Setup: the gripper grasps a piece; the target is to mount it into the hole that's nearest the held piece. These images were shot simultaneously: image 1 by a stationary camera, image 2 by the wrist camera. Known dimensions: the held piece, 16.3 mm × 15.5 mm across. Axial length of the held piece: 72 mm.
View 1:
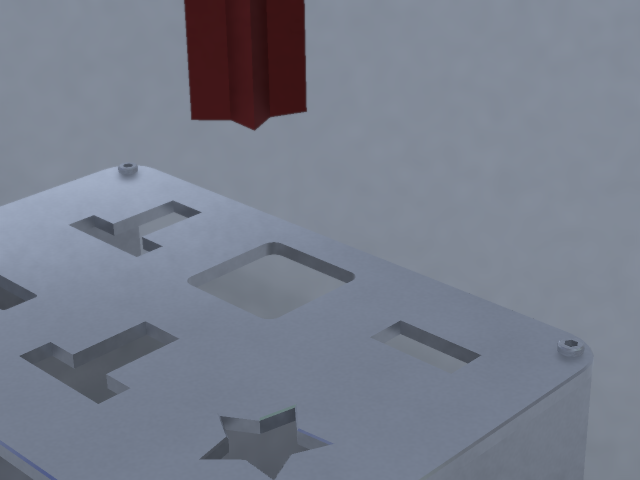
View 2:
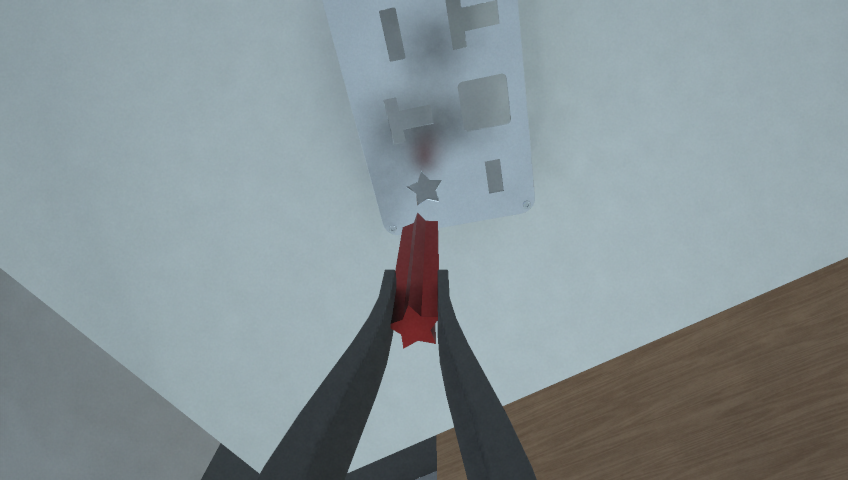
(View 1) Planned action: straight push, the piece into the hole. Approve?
Yes. It's lined up and straight, so guide it straight in.
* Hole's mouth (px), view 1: (264, 439)
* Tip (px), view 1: (247, 109)
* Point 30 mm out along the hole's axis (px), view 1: (256, 273)
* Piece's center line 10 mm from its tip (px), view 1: (244, 41)
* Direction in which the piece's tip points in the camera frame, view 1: [0.01, 0.90, 0.43]
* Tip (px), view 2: (421, 229)
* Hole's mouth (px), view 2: (425, 189)
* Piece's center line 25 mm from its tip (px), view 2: (419, 255)
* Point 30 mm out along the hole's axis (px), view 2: (424, 207)
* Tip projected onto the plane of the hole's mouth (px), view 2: (424, 190)
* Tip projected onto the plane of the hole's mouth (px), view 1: (262, 441)
